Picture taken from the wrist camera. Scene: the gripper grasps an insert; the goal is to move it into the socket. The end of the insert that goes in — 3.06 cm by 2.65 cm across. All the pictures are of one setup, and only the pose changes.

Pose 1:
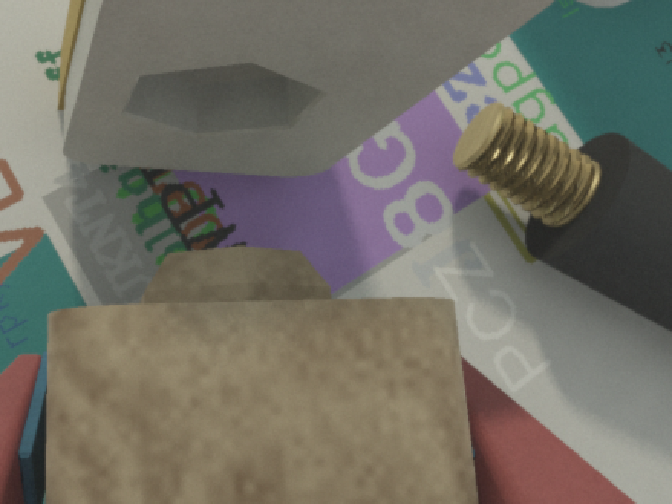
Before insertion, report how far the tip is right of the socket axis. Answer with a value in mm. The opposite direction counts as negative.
+1.0

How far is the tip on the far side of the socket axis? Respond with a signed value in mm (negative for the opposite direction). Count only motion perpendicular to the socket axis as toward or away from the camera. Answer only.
+7.9

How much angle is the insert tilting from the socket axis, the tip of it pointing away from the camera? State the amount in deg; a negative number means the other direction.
-2.2

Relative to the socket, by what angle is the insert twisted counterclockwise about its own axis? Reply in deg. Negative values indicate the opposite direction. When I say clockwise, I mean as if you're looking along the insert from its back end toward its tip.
+7.0
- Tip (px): [229, 257]
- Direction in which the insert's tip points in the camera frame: [-0.04, -0.96, 0.28]

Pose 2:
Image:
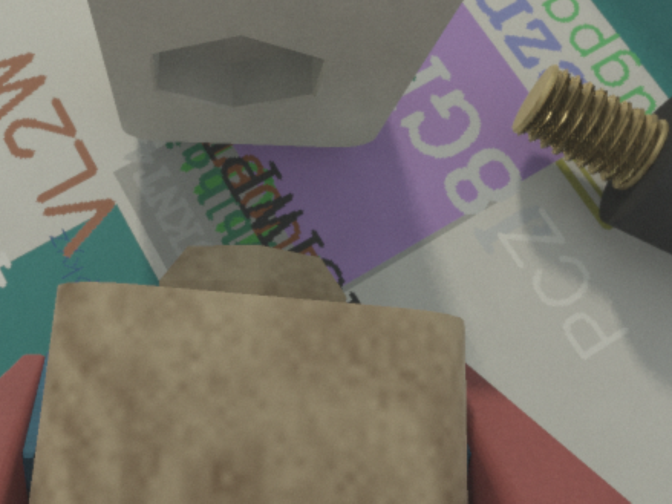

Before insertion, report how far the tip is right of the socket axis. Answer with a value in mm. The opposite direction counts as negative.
+2.9

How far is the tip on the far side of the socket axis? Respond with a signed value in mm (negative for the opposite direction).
-1.2

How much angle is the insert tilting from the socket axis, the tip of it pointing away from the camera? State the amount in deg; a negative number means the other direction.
-0.3

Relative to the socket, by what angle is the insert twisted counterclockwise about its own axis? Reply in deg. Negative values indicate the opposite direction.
-1.7
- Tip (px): [250, 258]
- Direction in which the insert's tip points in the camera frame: [0.08, -0.95, 0.31]

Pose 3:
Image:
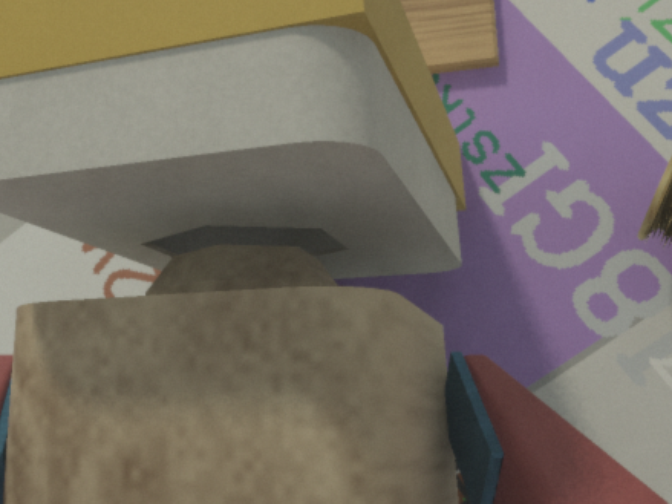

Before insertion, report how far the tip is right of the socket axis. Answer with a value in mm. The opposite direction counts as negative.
+0.1

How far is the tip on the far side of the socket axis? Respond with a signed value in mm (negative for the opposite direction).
0.0

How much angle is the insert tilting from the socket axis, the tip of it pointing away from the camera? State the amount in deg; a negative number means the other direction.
0.0

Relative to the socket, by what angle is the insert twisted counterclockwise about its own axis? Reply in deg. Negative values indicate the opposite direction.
0.0
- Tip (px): [246, 257]
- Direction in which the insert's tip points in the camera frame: [0.00, -0.95, 0.32]
